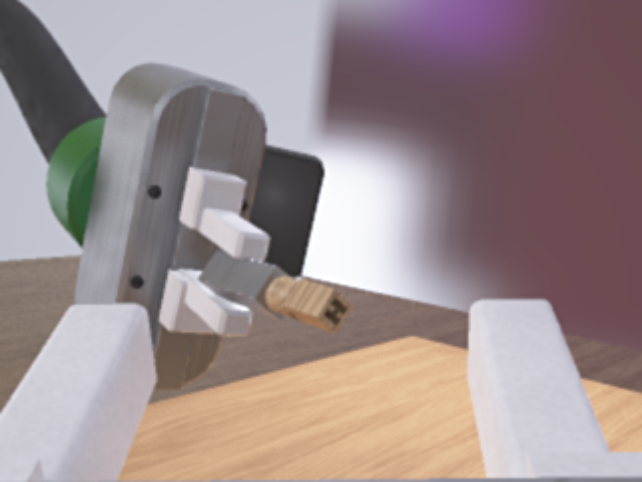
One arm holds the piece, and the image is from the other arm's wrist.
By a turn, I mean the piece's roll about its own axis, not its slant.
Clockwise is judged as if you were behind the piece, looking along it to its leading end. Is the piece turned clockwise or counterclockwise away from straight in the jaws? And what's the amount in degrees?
Counterclockwise, 31 degrees
